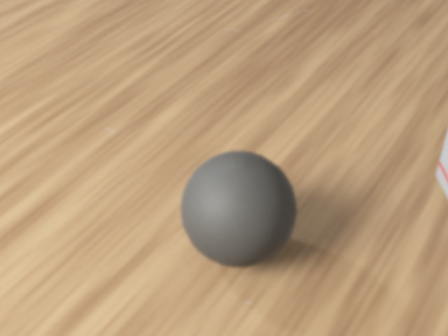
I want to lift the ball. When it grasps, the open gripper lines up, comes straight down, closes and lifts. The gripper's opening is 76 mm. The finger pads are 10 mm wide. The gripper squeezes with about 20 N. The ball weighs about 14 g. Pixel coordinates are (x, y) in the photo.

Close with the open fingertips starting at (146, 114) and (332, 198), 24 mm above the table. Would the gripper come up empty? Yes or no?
Yes
